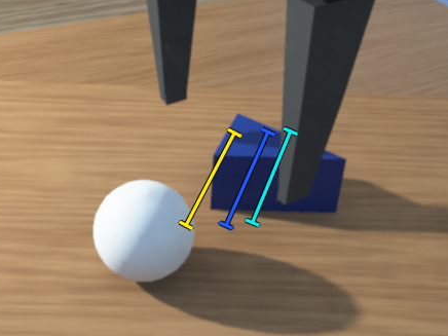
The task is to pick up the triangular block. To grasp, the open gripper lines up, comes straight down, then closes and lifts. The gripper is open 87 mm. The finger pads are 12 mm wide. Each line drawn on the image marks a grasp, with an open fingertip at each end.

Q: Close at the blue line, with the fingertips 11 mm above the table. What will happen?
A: It's held firmly, and lifts cleanly.
